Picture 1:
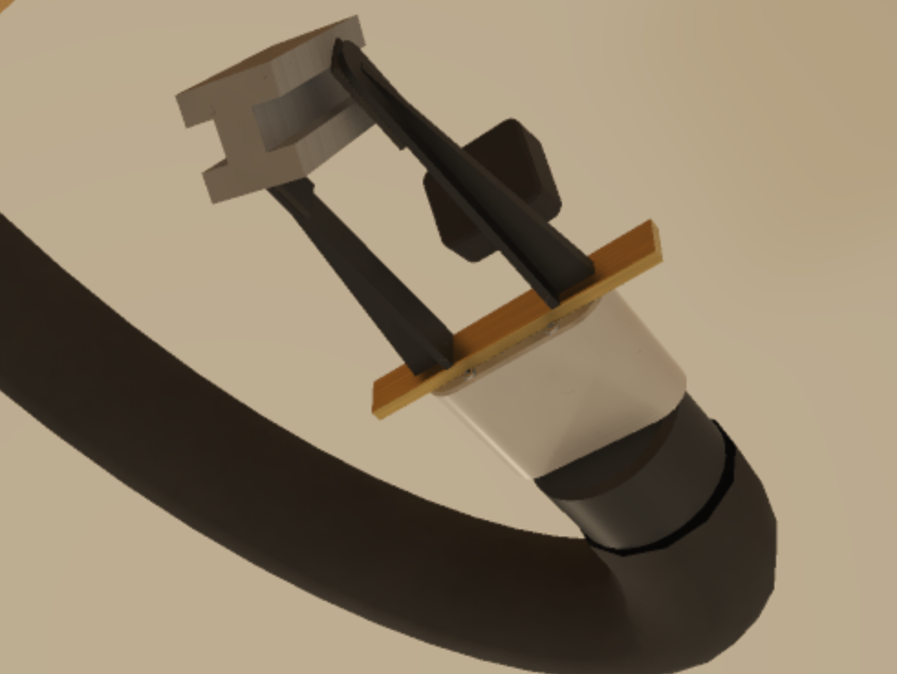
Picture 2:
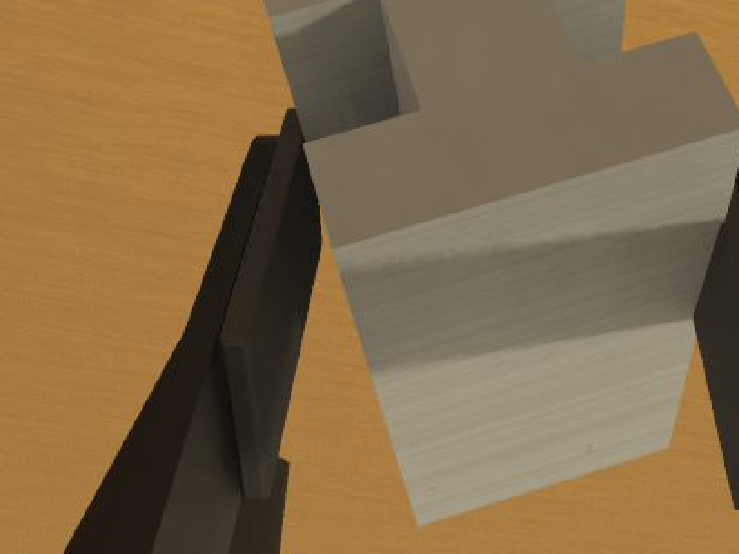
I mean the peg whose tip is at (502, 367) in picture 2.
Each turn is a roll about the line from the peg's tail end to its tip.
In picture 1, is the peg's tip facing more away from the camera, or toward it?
Toward
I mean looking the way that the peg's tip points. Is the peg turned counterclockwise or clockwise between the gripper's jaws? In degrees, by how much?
Counterclockwise, 18°
